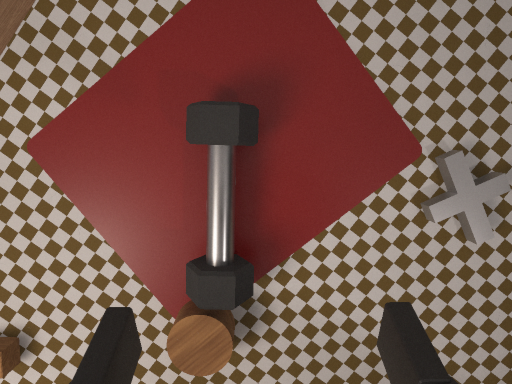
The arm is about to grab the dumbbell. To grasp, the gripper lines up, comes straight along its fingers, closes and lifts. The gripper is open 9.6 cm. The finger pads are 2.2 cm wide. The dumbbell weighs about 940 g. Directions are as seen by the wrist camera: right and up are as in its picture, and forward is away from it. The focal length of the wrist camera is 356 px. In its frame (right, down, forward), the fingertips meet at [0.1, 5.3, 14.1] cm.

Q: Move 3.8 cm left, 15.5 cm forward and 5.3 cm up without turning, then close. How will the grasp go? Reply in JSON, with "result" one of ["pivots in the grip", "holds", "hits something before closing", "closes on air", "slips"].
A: {"result": "holds"}
